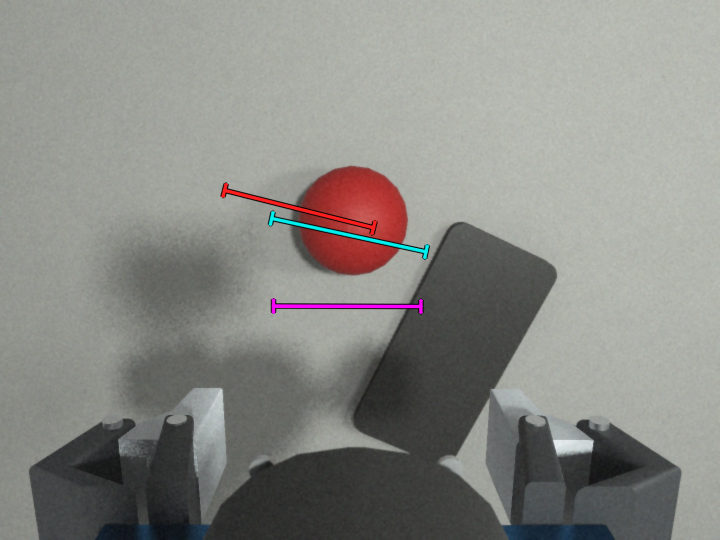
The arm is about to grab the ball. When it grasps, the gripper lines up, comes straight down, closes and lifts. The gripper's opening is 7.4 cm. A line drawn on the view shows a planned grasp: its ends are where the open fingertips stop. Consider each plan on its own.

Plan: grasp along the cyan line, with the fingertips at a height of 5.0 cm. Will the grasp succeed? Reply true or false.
false

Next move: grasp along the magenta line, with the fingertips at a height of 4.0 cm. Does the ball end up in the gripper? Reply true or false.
false
